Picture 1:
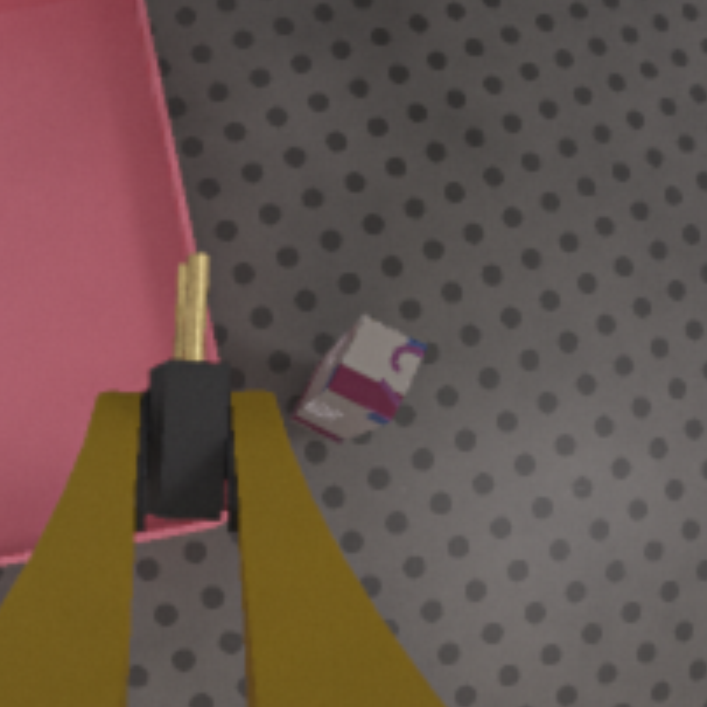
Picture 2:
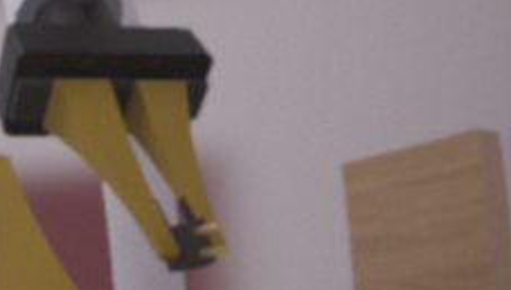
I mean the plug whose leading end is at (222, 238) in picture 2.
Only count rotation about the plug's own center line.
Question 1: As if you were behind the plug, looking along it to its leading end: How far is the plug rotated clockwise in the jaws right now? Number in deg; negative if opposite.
+11
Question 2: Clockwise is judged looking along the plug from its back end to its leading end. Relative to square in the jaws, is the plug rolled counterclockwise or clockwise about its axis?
Clockwise
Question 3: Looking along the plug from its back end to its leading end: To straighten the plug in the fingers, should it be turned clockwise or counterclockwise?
Counterclockwise
